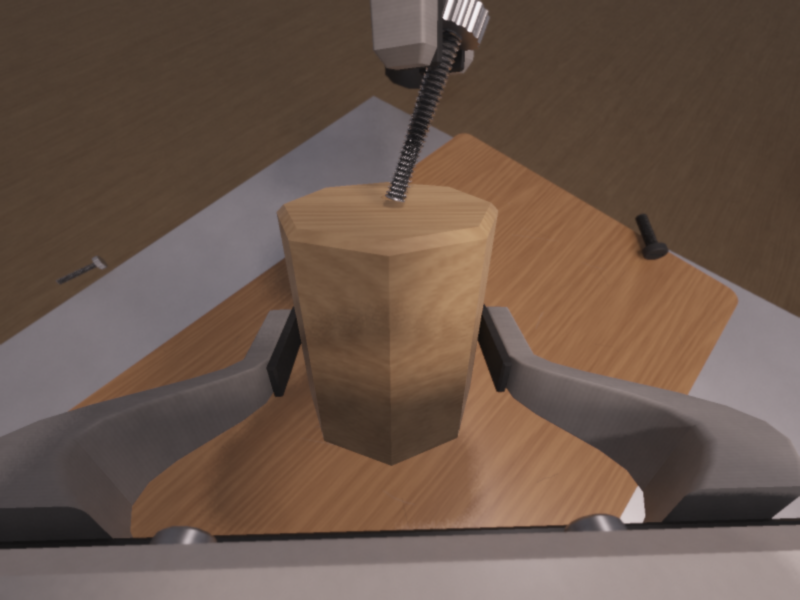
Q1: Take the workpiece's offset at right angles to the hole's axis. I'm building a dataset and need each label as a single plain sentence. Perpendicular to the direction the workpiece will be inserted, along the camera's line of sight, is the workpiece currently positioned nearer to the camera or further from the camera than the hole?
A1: It is positioned nearer to the camera.
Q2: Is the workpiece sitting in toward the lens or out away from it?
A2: in
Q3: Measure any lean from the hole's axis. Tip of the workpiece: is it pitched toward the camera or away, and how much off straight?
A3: Toward, 8.2°
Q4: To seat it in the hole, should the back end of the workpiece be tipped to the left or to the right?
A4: left
